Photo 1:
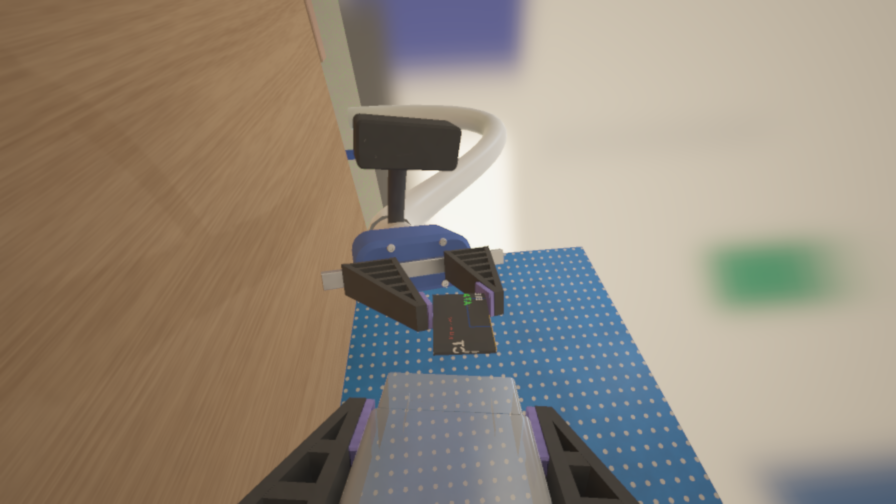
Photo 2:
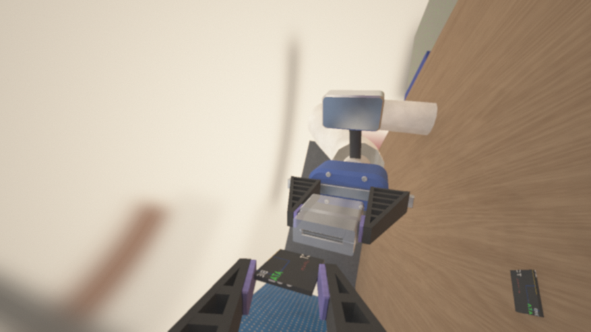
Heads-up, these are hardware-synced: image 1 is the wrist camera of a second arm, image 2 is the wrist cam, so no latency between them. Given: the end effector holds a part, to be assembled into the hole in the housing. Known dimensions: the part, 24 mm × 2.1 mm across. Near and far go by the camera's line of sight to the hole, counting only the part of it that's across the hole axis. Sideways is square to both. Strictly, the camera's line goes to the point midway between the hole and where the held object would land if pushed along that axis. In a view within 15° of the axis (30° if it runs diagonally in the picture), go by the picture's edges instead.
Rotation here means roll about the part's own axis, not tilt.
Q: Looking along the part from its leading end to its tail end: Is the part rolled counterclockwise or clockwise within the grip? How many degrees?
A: counterclockwise, 4°
